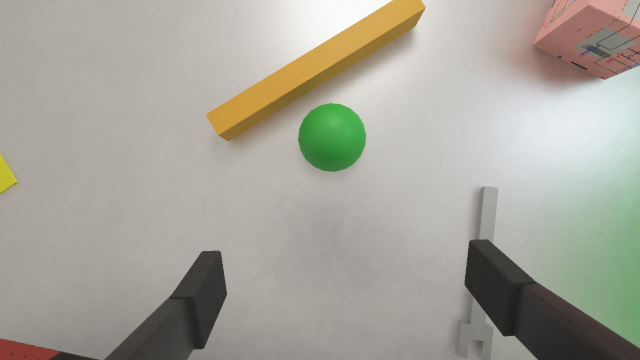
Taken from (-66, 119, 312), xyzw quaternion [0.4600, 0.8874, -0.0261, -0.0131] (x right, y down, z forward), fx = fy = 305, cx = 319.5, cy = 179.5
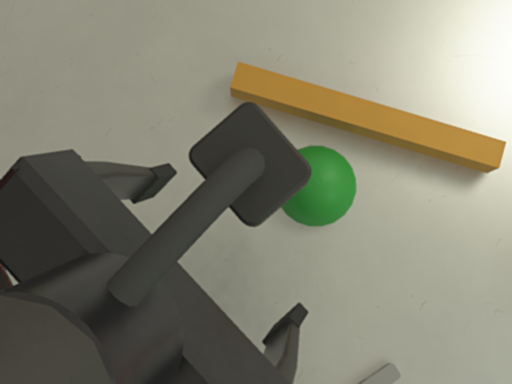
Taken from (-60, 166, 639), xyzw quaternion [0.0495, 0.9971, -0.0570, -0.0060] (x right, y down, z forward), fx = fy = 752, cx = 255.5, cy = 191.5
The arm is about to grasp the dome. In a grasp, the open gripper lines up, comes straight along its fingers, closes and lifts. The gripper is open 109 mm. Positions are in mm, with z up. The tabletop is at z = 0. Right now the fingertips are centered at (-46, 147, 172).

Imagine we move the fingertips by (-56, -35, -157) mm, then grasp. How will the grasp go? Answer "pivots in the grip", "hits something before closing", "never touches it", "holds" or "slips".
slips
